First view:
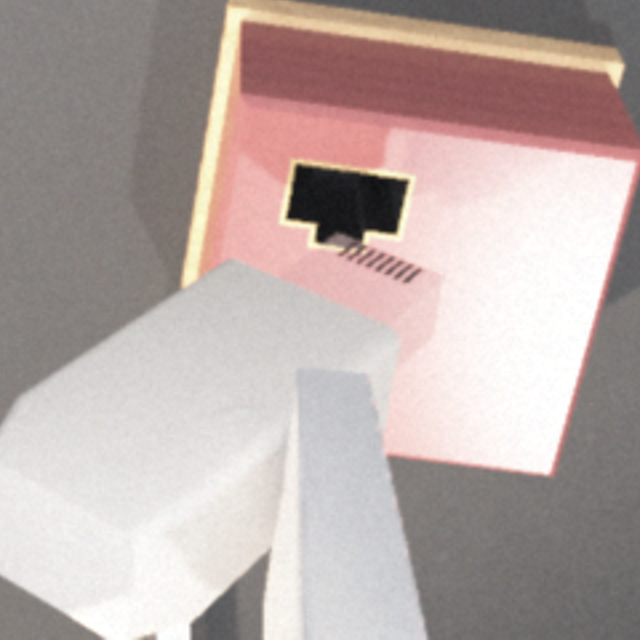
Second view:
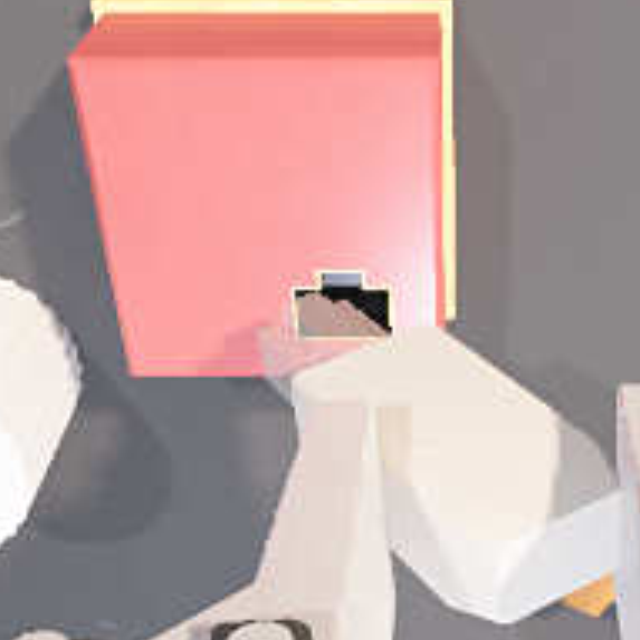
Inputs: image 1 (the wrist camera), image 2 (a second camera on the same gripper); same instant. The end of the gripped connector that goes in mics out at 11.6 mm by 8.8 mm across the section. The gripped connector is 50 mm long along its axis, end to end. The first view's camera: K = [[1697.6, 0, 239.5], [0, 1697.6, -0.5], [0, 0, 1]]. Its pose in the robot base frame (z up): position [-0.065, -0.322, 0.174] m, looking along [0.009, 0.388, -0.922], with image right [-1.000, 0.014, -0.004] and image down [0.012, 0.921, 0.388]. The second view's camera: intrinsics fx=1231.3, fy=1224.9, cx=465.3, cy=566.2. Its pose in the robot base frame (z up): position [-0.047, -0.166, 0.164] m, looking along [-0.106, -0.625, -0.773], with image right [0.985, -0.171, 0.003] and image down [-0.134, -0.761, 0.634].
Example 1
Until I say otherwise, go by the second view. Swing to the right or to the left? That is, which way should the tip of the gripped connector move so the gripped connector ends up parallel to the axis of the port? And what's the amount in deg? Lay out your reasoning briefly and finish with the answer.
Tip at (304, 338)
50 mm back along its center line: (561, 555)
If it were straight, that would be at (247, 620)
The difference has a component of 300.6 px to the right
At about 11.15 px/mm, that's 300.6 / 11.15 = 27.0 mm
Its back end leans asin(27.0 / 50) = 33° that way, so its tip points to the left
Final answer: right, 33 degrees
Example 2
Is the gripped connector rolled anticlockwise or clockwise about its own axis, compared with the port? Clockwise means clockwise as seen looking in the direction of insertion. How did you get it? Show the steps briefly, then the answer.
Across its tip, its midline runs from (260, 354) to (346, 323)
Matched to the port, that would run from (259, 352) to (347, 325)
So it's rolled about 3° anticlockwise
Final answer: anticlockwise
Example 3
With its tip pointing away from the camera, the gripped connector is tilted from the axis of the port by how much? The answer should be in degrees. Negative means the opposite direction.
9
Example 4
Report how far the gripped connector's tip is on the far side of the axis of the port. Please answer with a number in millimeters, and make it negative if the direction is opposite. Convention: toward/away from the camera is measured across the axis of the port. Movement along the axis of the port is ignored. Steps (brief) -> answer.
The second view: tip at (304, 338), port at (343, 313)
The first view: tip at (386, 283), port at (347, 199)
Let g be the gap along the axis, d the offset away from the second view's camera, and s the offset to the right in the second view
s ≈ -4.2 mm
In the second view it looks 3.7 mm out along the axis: 0.47 g + 0.88 d + 0.02 s = 3.7
In the first view it looks 8.3 mm out along the axis: 0.5 g - 0.76 d - 0.42 s = 8.3
Solving: g = 10.8 mm, d = -1.5 mm
Final answer: -1.5
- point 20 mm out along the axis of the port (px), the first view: (359, 309)
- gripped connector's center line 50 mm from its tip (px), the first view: (53, 546)
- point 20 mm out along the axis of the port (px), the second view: (330, 396)
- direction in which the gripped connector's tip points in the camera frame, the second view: [-0.56, -0.52, 0.65]
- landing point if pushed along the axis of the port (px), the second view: (312, 296)
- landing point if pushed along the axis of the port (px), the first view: (378, 225)
